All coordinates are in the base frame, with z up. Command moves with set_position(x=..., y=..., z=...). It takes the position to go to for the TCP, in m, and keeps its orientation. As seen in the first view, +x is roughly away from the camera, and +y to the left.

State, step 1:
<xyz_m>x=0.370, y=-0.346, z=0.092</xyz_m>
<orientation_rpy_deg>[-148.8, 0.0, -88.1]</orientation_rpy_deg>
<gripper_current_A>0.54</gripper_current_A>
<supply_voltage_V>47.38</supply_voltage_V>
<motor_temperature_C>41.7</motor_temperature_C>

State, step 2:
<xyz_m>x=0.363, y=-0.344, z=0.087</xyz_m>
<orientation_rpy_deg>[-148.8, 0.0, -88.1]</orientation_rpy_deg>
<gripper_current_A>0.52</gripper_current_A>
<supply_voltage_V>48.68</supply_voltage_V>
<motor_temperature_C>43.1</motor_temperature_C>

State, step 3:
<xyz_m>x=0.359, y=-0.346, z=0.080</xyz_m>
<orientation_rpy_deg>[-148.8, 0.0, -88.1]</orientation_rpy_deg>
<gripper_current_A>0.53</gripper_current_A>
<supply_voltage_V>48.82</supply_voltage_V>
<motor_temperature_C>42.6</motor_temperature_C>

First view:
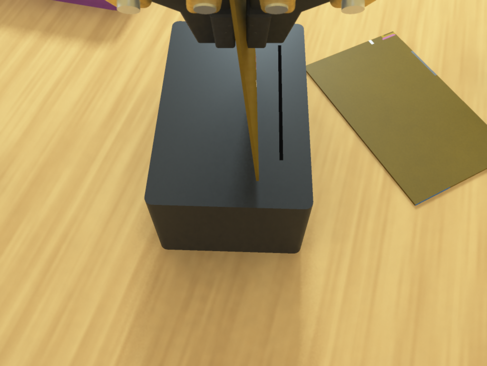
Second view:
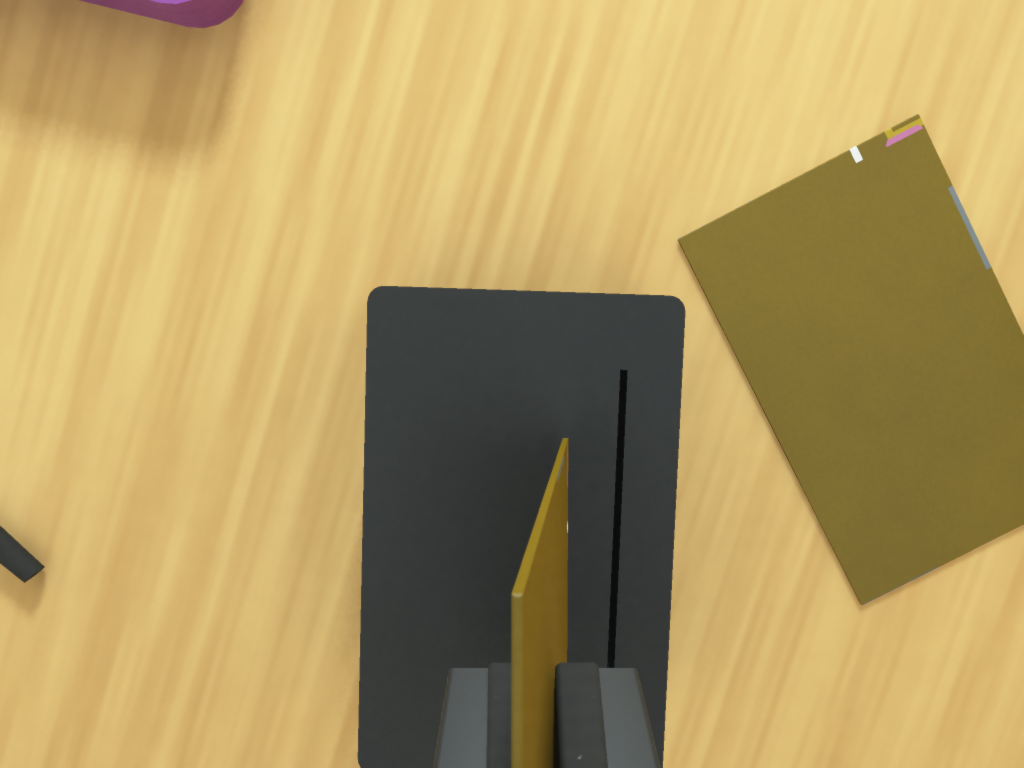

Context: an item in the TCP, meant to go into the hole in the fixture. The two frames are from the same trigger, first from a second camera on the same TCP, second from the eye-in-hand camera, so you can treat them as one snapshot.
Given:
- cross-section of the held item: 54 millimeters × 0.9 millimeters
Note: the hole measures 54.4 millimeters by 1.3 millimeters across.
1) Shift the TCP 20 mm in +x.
set_position(x=0.379, y=-0.346, z=0.080)

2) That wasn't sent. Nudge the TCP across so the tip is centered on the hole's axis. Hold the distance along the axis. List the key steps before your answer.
Now at x=0.359, y=-0.346, z=0.080
Move by x=0.011, y=-0.009, z=0.000
x: 0.359 + 0.011 = 0.370
y: -0.346 - 0.009 = -0.355
z: 0.080 + 0.000 = 0.080
Answer: set_position(x=0.370, y=-0.355, z=0.080)

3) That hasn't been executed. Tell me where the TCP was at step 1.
x=0.370, y=-0.346, z=0.092
